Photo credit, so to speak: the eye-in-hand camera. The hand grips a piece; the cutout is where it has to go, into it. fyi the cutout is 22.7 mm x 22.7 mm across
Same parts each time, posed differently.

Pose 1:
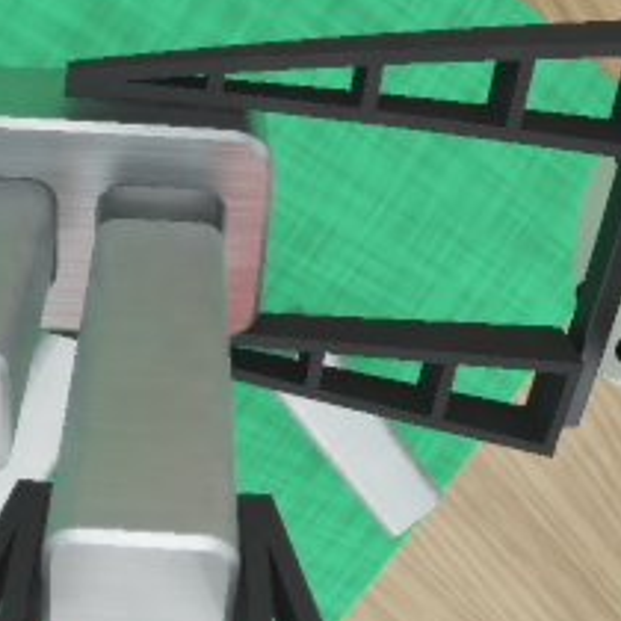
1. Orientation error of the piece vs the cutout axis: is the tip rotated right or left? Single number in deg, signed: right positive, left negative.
0
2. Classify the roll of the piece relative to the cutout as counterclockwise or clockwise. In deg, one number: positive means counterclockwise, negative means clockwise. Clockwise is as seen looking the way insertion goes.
0
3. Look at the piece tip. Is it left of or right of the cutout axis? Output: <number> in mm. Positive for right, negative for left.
0.0
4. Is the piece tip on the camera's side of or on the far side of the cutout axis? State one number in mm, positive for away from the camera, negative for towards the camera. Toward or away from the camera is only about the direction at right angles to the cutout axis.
0.0
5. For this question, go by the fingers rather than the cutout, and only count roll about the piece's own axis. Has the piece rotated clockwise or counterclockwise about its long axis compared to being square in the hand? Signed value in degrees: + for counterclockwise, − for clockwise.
0
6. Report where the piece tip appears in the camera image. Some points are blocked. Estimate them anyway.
(157, 275)
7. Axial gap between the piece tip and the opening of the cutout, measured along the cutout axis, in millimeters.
11.5 mm

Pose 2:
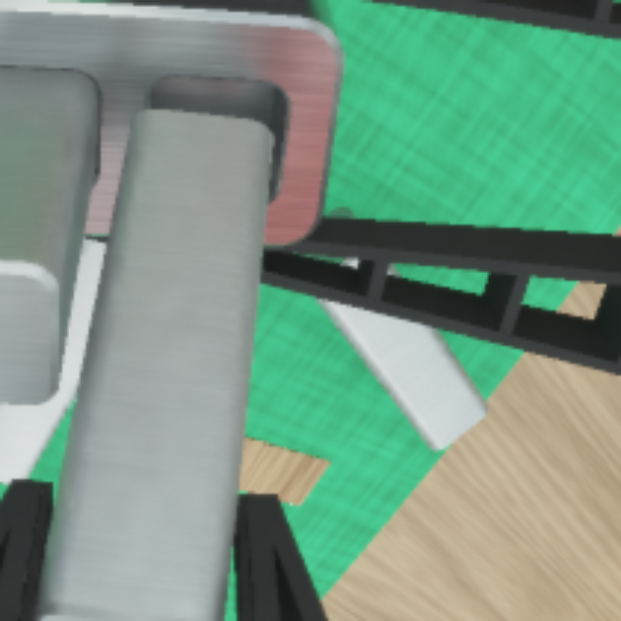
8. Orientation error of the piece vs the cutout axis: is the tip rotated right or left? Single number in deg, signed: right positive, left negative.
6
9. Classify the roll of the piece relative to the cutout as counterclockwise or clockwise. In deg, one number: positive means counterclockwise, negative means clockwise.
0
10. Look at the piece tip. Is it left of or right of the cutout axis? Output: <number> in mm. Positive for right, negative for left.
-2.3
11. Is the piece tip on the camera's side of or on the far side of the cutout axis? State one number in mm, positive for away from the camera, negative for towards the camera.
-0.4
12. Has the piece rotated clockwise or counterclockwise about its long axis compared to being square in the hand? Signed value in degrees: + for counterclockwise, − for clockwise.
1
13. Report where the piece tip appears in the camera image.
(200, 158)
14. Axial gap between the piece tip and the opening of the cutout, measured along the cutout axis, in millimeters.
5.9 mm

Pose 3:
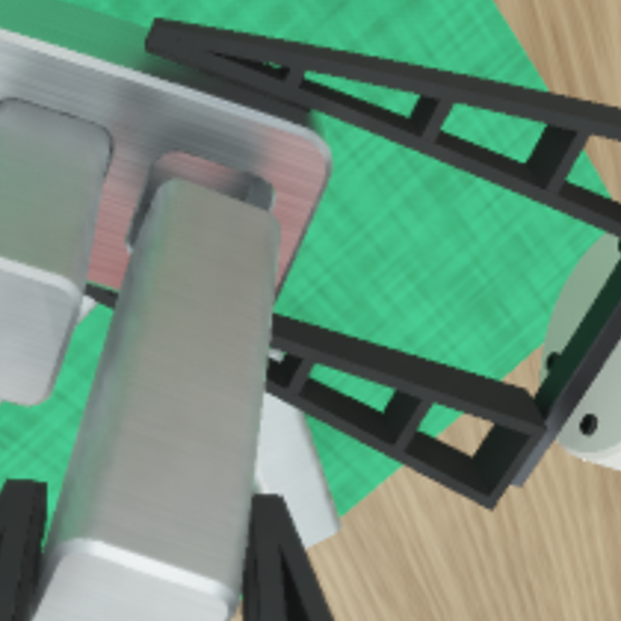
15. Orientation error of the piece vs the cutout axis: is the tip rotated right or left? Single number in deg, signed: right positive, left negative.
7
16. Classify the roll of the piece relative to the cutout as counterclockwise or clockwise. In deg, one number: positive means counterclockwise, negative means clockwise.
-1
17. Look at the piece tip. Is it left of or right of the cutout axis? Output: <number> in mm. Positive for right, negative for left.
0.8
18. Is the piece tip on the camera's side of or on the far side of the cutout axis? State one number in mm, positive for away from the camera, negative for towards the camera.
-2.3
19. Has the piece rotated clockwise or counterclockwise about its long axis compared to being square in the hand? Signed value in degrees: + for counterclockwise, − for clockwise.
-16
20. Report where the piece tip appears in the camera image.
(204, 243)
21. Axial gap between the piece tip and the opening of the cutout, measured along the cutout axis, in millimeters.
14.3 mm

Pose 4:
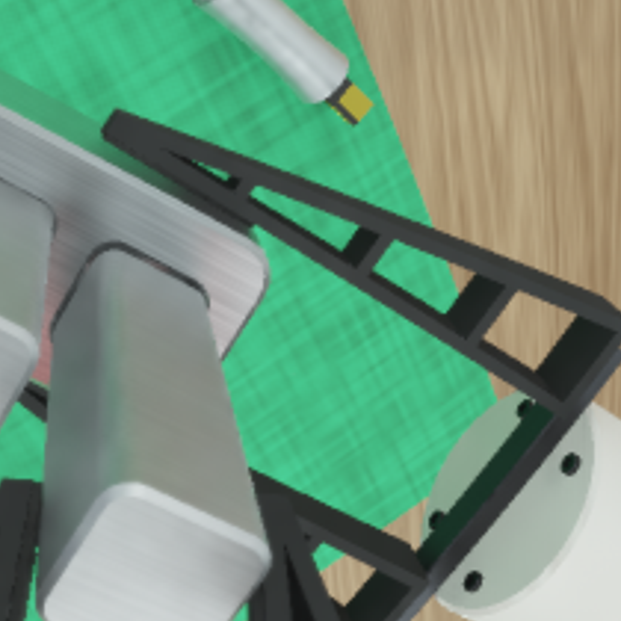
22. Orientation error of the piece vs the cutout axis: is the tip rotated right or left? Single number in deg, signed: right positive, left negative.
0
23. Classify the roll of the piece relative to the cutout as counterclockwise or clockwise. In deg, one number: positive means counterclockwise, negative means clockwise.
0
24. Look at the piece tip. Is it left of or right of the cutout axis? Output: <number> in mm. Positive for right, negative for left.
0.0
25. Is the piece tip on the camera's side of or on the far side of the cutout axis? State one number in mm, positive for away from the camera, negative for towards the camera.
-0.1
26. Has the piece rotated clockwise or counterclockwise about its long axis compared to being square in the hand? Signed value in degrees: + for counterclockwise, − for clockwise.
-27
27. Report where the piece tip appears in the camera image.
(129, 320)
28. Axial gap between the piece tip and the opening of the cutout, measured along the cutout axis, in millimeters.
1.4 mm

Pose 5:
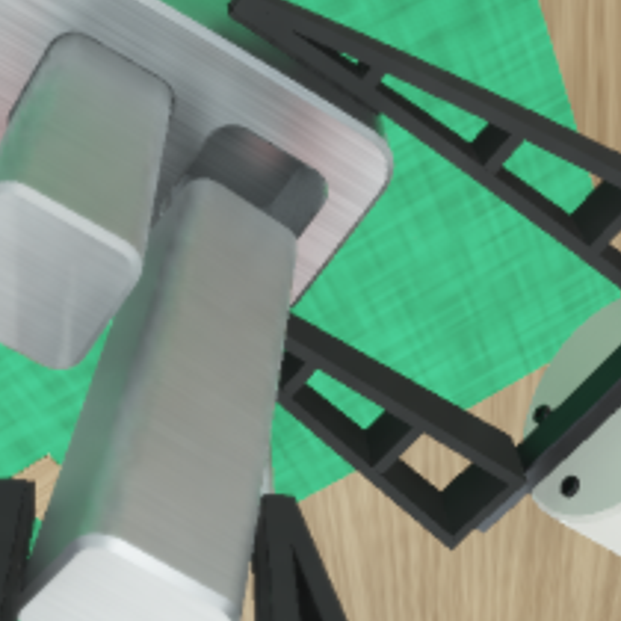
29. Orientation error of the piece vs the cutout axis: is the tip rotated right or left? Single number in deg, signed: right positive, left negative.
6
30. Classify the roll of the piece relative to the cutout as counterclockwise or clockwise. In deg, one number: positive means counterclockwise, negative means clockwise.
-2
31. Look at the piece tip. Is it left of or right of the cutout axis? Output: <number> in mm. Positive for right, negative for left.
-4.2
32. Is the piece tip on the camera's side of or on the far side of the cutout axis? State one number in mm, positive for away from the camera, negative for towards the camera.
5.6
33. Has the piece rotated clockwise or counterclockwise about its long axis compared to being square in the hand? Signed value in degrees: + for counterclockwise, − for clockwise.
-29
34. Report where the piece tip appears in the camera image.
(217, 246)
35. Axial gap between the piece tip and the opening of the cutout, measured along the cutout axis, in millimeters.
6.4 mm

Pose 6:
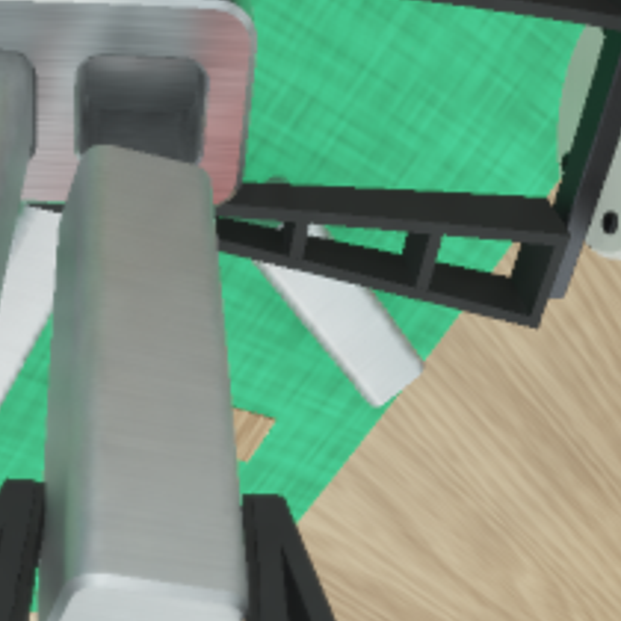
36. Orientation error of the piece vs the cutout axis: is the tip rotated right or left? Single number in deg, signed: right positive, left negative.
-2
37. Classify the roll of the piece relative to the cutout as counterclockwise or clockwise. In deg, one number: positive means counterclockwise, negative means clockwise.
-14
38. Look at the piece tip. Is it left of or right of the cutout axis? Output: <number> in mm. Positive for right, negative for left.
-0.5
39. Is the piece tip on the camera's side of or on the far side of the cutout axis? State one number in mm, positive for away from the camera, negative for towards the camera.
5.6
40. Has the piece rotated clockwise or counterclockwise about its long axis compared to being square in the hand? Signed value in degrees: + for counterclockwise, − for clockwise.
-15
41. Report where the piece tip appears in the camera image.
(133, 202)
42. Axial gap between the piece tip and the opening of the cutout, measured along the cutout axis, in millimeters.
21.0 mm

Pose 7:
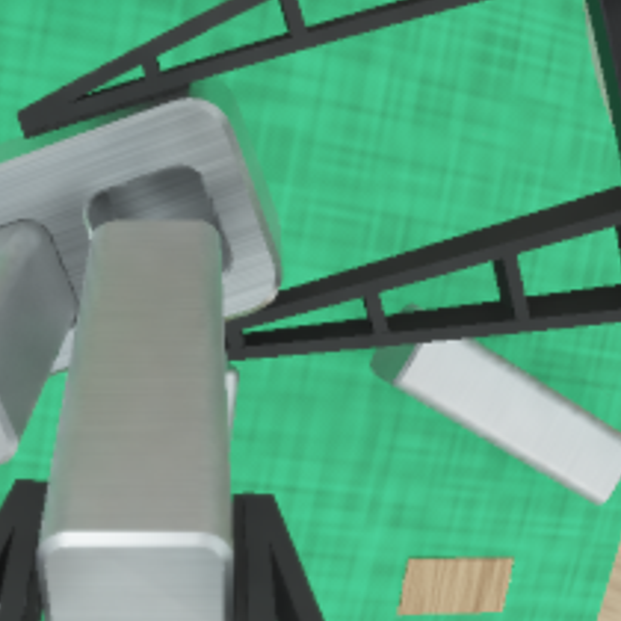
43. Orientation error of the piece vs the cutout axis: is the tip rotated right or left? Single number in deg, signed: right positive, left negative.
-6
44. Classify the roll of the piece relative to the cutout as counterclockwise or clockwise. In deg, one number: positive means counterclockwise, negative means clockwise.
-20
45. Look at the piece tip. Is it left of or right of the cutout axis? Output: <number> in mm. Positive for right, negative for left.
1.8
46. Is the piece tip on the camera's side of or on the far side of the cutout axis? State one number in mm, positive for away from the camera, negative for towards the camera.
2.2
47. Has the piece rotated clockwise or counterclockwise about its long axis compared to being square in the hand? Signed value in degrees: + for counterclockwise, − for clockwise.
5
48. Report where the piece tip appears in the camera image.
(157, 275)
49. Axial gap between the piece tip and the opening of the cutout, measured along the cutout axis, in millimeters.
14.1 mm

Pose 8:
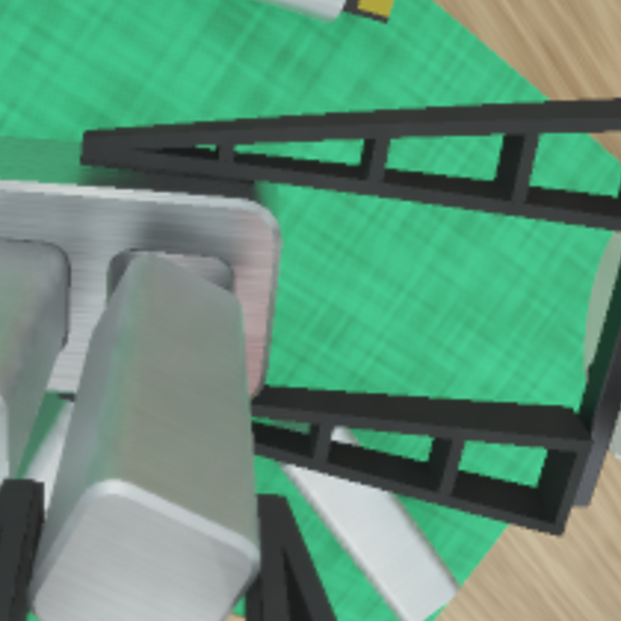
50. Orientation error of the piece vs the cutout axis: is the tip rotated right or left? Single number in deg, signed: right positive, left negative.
-2
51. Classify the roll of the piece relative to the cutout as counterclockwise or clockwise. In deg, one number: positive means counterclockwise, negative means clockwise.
-24
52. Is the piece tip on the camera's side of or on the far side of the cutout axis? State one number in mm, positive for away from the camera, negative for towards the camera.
-2.5
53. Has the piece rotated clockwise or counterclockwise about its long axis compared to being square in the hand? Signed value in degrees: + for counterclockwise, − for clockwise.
-24
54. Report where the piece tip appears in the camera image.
(166, 324)
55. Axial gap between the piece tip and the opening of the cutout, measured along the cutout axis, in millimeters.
11.0 mm
